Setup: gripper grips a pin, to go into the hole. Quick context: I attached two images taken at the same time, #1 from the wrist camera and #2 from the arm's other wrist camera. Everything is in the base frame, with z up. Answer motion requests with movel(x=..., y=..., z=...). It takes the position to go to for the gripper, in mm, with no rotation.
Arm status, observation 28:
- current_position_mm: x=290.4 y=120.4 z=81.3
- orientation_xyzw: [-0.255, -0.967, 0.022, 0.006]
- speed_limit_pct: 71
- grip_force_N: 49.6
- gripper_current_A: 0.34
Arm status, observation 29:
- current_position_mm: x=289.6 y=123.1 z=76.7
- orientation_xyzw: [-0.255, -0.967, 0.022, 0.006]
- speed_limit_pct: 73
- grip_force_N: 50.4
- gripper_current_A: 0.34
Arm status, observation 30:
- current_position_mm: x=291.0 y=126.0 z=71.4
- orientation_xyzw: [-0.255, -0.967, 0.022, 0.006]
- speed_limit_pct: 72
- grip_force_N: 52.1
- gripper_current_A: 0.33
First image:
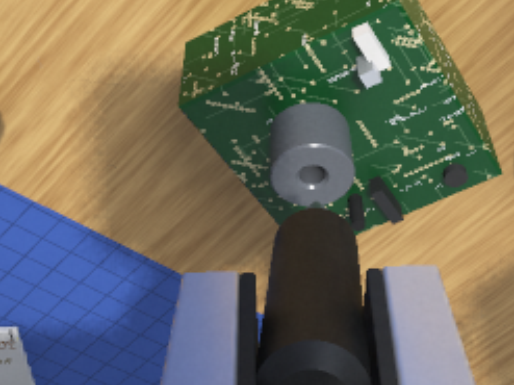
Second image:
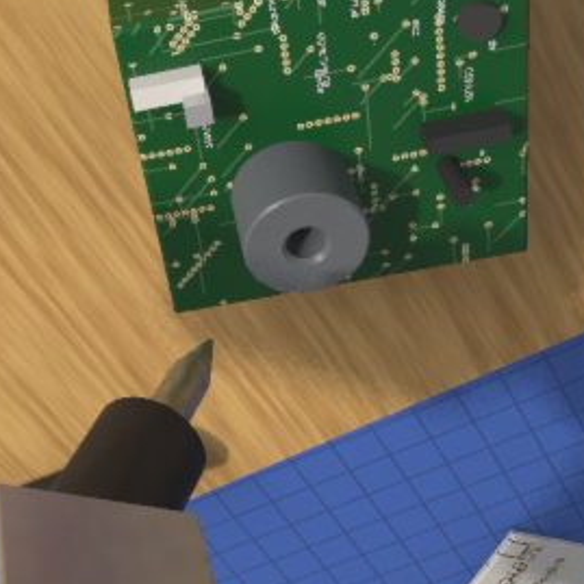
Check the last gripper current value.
0.33 A
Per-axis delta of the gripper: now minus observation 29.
x=1.4 y=2.9 z=-5.3
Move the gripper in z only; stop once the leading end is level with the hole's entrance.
movel(x=291.0, y=126.0, z=48.1)
